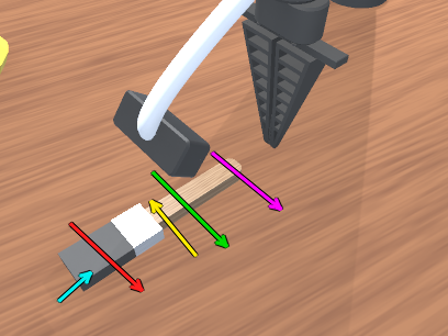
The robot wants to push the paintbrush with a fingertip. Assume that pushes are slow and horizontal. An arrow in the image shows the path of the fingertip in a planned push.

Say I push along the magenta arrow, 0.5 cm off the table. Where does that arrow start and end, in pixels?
From (212, 153) to (280, 208)

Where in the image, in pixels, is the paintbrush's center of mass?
(152, 220)

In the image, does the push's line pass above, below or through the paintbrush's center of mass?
Above it

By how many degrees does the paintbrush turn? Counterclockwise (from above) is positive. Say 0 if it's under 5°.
-23
